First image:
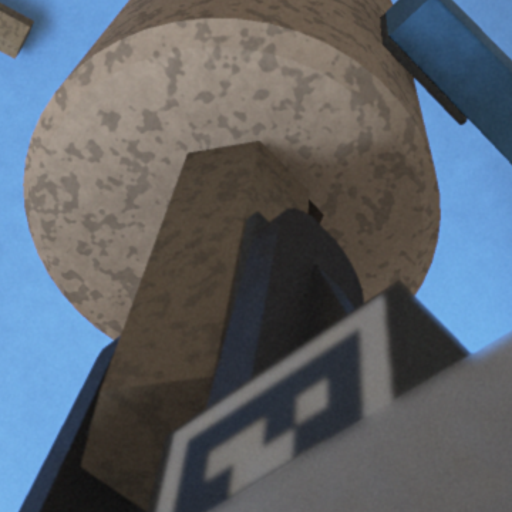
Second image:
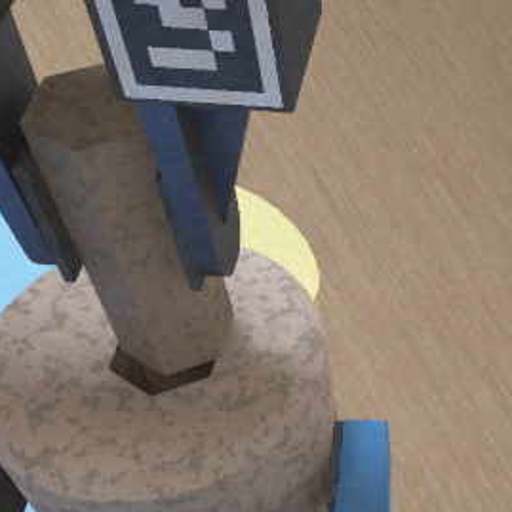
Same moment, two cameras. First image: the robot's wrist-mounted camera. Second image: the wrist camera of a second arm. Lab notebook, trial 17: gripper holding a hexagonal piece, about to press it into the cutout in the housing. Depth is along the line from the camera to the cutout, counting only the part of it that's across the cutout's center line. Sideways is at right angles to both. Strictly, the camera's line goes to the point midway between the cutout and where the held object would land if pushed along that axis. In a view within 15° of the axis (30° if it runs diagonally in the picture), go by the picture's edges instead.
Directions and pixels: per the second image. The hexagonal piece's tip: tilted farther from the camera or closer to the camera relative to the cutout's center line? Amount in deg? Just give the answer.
Closer, 0.2 deg
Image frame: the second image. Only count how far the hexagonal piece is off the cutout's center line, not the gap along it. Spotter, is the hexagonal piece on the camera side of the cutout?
No
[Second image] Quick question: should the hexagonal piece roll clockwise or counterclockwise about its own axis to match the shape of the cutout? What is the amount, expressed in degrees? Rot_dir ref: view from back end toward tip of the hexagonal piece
Clockwise, 0.6 deg
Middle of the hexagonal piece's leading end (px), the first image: [239, 202]
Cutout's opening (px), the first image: [253, 225]
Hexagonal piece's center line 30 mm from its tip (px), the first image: [199, 384]
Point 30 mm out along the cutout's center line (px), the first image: [222, 410]
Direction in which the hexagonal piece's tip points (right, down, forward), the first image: [0.03, -0.54, 0.84]
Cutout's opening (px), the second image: [167, 350]
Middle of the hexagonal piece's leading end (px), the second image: [179, 331]
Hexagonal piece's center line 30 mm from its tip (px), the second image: [115, 158]
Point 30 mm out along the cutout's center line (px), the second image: [101, 178]
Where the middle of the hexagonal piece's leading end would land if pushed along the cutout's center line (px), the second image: [179, 332]
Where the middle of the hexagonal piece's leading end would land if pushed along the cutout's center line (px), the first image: [239, 201]
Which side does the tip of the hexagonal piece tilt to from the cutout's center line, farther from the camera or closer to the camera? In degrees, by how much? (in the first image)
Closer, 0.3 deg
